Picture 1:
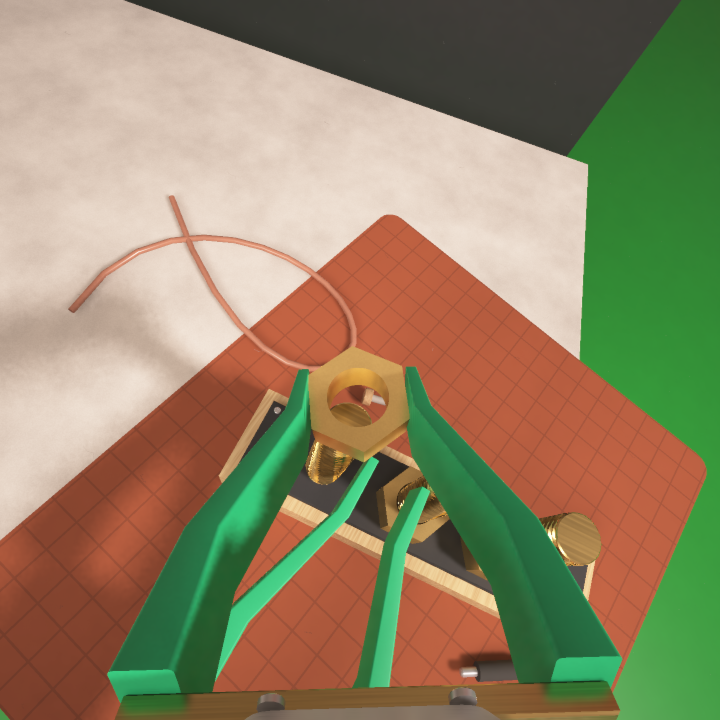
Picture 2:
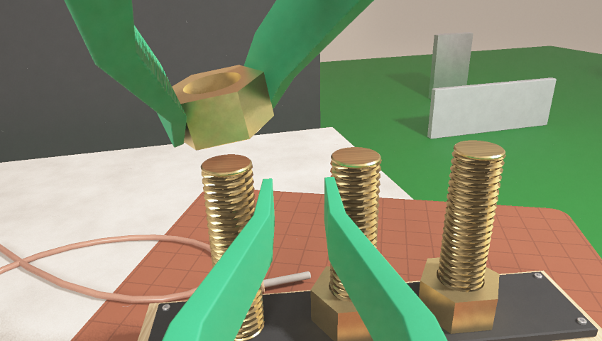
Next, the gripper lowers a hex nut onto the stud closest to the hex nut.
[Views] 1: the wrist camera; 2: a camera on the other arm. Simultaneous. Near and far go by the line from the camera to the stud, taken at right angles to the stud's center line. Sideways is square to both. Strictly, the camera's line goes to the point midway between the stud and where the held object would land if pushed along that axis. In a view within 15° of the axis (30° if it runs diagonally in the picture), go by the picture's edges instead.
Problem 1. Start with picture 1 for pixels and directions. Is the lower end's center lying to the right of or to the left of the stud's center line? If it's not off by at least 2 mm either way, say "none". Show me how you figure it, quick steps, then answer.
Lower end at (358, 411), stud at (348, 425)
Gap along the axis ≈ 16.4 mm
Pushed straight on, it lands at (351, 422)
Its miss has a component of 1.3 px to the right
Scale that way ≈ 2.15 px/mm
Offset = 1.3 / 2.15 = 0.6 mm
=> none
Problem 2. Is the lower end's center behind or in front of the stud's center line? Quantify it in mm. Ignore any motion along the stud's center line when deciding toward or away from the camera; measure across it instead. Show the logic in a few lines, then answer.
Picture 1: lower end at (358, 411), stud at (348, 425)
Picture 2: lower end at (225, 126), stud at (226, 162)
Let g be the gap along the axis, d the offset away from picture 1's camera, and s the offset to the right in picture 1
s ≈ 0.6 mm
In picture 1 it looks 7.3 mm out along the axis: 0.32 g + 0.95 d = 7.3
In picture 2 it looks 16.0 mm out along the axis: 0.93 g + 0.37 d - 0.07 s = 16.0
Solving: g = 16.4 mm, d = 2.2 mm
=> 2.2 mm behind
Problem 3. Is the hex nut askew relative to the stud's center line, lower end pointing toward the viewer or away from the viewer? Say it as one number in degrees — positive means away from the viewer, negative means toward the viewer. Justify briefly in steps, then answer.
Lower end at (358, 411)
20 mm back along its center line: (357, 396)
If it were straight, that would be at (367, 396)
The difference has a component of 5.1 px toward the viewer
At about 2.33 px/mm, that's 5.1 / 2.33 = 2.2 mm
Its top leans asin(2.2 / 20) = 6° that way, so its lower end points away from the viewer
=> 6
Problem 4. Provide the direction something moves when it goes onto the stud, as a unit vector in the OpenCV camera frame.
[-0.19, 0.40, 0.90]
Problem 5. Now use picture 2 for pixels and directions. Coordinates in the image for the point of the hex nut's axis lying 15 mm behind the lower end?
(215, 94)
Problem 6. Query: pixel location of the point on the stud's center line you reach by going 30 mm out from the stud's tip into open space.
(219, 97)
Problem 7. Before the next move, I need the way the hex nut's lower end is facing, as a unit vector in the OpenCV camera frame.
[0.18, 0.85, 0.49]
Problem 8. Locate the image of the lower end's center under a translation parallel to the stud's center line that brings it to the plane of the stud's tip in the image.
(228, 161)
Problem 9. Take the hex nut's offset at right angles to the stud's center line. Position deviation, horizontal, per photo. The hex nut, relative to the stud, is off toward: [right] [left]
Right
